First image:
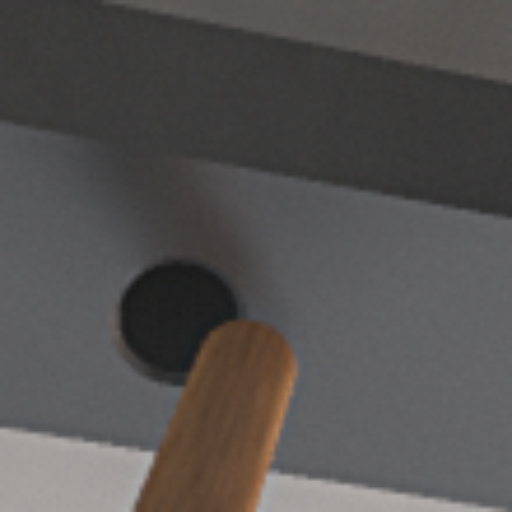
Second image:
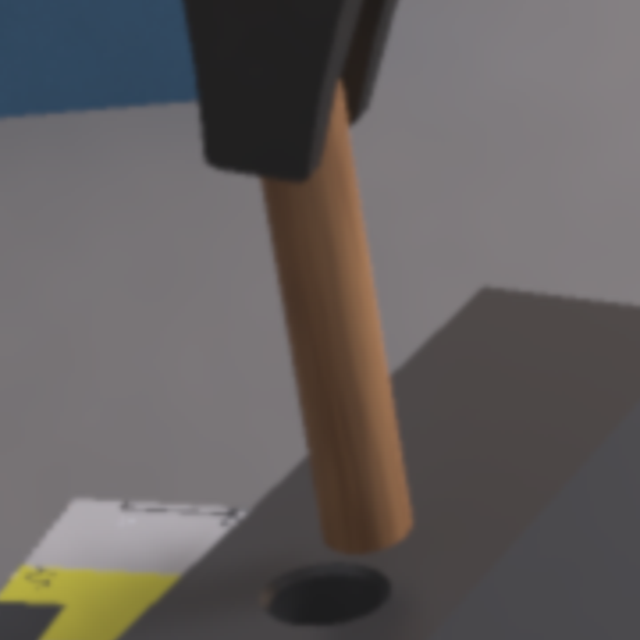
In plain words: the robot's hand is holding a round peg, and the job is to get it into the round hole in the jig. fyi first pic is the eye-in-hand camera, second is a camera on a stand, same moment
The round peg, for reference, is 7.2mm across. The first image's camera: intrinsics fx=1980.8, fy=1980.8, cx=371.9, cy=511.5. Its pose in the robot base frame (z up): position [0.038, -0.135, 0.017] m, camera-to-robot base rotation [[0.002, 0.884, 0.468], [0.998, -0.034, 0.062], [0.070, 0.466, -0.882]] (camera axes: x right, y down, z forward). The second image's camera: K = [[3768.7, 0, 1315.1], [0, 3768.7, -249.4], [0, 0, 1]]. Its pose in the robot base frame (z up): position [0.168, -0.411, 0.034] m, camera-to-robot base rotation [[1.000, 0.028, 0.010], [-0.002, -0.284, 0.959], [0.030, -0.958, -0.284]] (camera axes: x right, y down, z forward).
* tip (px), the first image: (247, 366)
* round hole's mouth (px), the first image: (178, 321)
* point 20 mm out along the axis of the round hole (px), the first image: (173, 439)
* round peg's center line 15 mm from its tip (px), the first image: (219, 443)
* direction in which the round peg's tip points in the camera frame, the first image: [0.06, -0.41, 0.91]
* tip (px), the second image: (367, 528)
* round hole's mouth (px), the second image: (325, 594)
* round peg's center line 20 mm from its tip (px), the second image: (332, 319)
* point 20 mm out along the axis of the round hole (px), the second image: (314, 367)
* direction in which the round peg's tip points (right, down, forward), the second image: [0.04, 0.91, 0.41]
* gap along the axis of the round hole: 3.3 mm
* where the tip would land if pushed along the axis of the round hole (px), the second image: (368, 564)
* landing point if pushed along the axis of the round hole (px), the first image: (246, 348)

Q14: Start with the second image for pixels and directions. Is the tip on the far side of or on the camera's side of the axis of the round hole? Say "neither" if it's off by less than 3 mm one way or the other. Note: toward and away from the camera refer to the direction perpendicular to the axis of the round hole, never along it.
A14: far side

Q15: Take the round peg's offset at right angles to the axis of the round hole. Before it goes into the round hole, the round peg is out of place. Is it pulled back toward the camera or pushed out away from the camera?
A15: Pushed out

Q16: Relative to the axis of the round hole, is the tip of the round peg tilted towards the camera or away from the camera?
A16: away

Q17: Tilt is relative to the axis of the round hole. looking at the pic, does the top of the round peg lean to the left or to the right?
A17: left

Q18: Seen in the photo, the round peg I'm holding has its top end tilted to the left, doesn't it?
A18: Yes
